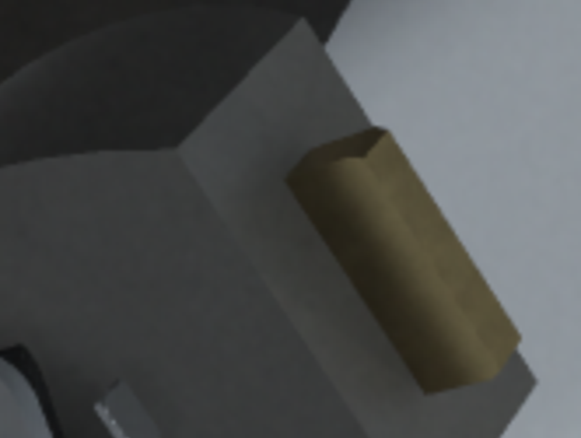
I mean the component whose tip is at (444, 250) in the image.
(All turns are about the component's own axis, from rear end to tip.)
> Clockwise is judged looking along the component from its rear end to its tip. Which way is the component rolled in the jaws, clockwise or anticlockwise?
Clockwise
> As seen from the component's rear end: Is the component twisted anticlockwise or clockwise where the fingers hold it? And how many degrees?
Clockwise, 20 degrees
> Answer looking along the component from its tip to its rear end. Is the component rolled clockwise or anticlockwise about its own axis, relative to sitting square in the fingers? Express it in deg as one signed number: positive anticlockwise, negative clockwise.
20
